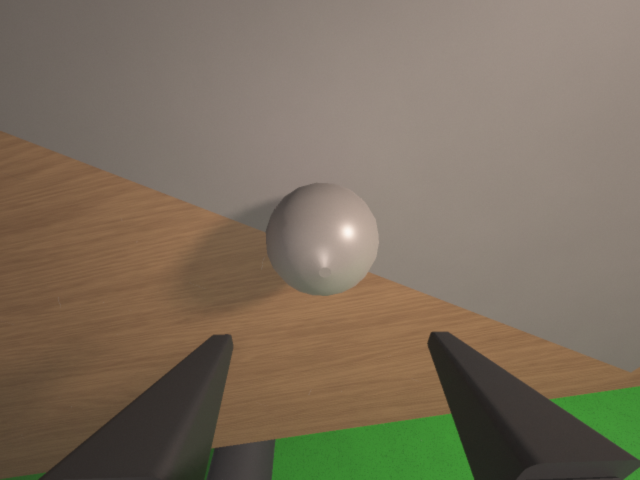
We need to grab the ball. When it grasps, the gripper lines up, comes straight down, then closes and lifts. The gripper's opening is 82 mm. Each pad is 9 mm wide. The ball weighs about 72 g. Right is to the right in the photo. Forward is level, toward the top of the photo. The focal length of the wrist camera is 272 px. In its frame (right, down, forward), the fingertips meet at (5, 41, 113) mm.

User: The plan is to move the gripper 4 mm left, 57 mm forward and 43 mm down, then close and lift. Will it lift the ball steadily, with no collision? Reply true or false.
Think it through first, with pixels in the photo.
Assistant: Open fingertips: (227, 173) and (409, 176)
Their height above the table: 40 mm
Way in: clear.
Between the pads: nothing. They close 5 mm to the side of it.
Answer: false

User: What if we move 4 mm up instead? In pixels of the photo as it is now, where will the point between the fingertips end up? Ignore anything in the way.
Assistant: (332, 347)

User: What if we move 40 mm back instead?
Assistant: (330, 395)
